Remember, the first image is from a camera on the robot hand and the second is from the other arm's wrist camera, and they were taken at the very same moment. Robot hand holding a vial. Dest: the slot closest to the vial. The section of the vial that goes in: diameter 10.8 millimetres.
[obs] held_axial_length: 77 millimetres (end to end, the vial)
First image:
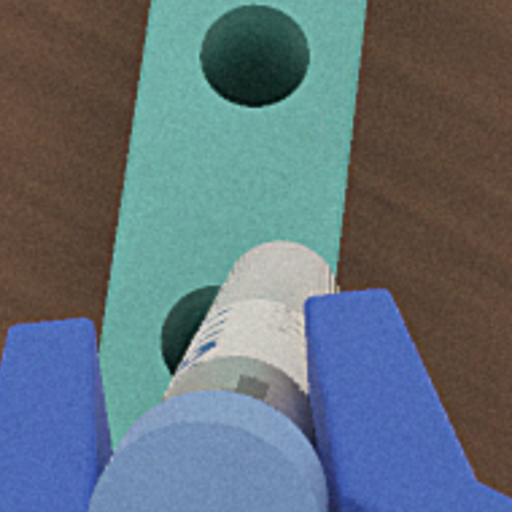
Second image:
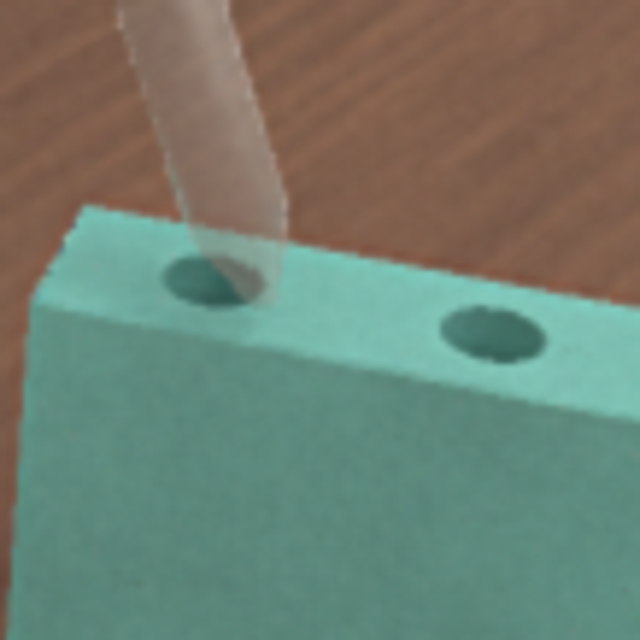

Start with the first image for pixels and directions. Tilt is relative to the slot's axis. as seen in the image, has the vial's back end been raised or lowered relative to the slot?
it's been lowered.
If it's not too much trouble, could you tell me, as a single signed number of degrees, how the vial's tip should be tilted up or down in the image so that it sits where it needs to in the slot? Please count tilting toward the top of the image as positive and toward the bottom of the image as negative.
-23°
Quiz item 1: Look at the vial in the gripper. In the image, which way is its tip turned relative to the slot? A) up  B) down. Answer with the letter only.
A
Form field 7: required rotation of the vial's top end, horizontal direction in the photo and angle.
Right, 6°
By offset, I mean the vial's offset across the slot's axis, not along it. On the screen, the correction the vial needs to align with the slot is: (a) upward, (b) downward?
(b) downward
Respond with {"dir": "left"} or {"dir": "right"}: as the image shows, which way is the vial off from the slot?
{"dir": "right"}
